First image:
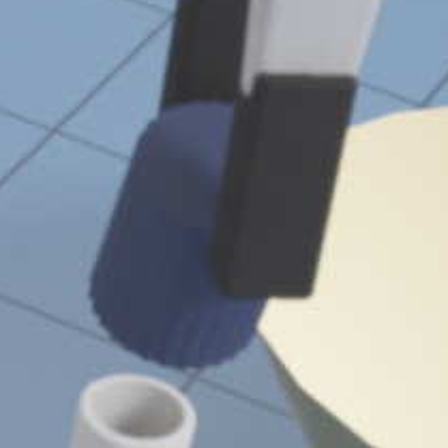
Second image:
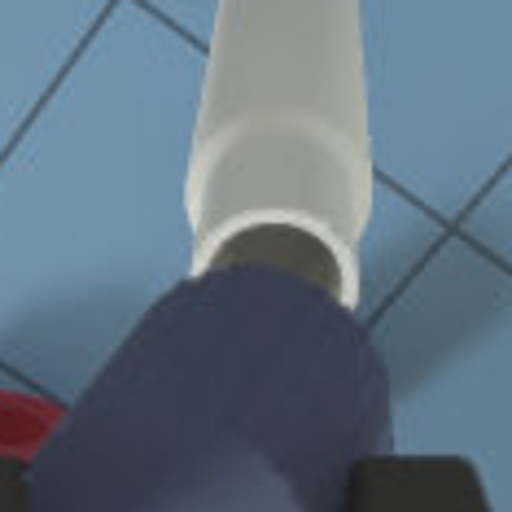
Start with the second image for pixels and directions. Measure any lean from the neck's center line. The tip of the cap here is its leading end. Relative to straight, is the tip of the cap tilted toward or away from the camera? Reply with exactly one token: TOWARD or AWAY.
TOWARD
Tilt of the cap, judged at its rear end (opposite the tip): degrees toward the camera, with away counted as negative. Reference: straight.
-2°
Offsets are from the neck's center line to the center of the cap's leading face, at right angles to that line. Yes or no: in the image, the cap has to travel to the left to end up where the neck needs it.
No
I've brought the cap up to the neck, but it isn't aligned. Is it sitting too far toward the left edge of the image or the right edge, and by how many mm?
The left edge, 1 mm
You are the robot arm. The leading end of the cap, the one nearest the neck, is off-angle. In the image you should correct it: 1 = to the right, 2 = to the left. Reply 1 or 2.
2
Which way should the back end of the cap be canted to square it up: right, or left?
It should be canted right.
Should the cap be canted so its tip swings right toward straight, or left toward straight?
Left
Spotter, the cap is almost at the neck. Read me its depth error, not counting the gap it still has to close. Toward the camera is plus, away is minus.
-1 mm
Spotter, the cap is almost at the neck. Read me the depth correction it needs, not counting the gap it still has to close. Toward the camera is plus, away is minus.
+1 mm
